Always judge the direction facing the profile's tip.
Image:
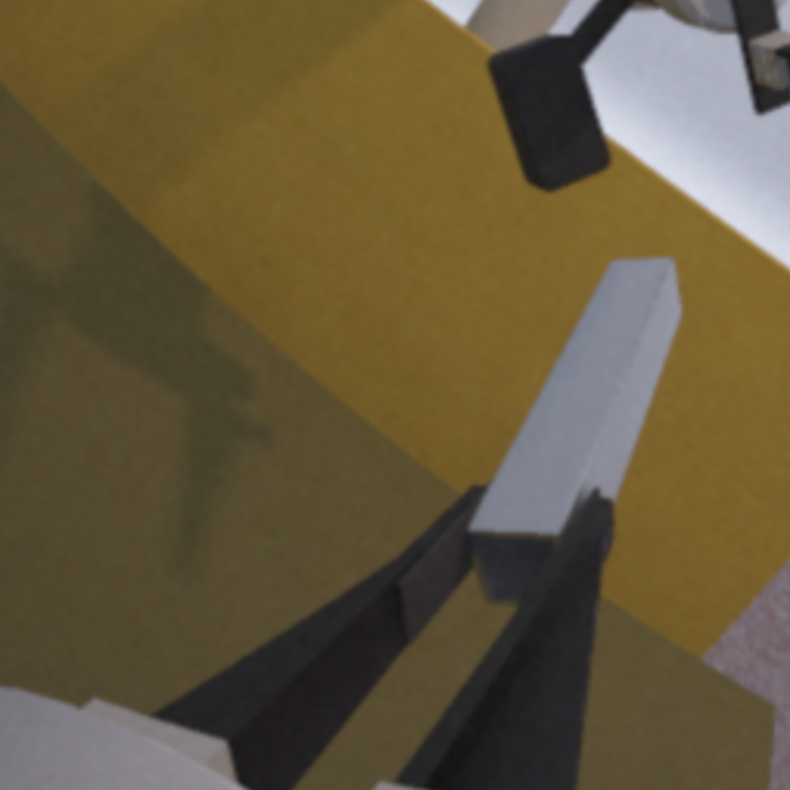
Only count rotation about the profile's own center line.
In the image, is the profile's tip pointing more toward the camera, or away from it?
Away
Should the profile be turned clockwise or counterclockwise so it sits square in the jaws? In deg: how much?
Counterclockwise, 5.0°
